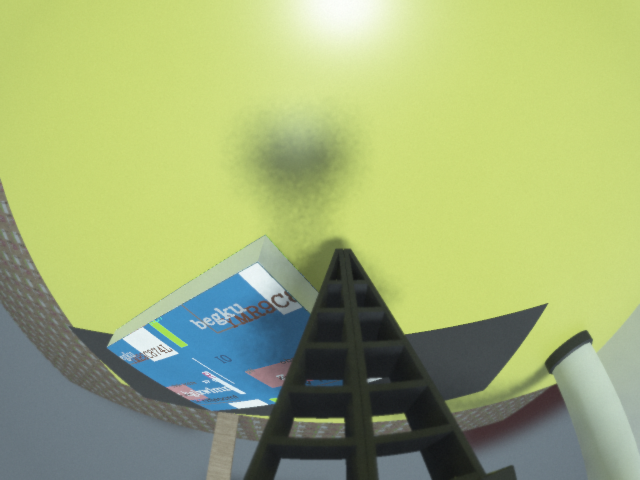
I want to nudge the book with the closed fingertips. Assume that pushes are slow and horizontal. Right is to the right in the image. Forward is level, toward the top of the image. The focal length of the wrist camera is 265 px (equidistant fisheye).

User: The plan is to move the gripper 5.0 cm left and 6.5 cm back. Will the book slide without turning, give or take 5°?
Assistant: Yes.
